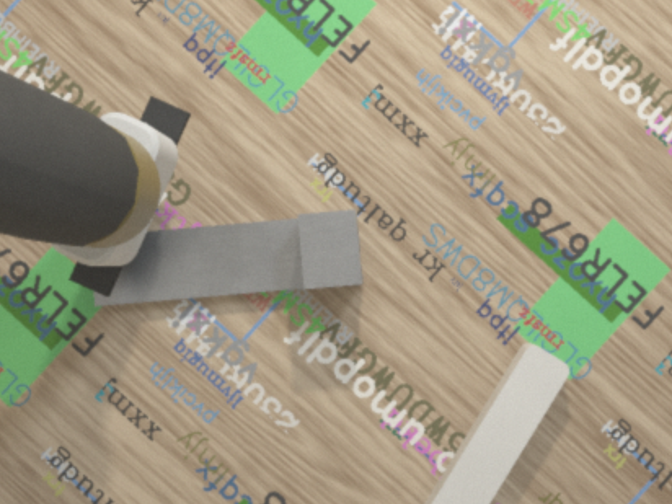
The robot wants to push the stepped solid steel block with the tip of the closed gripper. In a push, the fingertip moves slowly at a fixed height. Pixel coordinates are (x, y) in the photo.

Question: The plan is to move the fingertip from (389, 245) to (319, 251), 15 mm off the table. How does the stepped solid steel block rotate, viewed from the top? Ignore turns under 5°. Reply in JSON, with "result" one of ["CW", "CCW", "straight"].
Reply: {"result": "straight"}
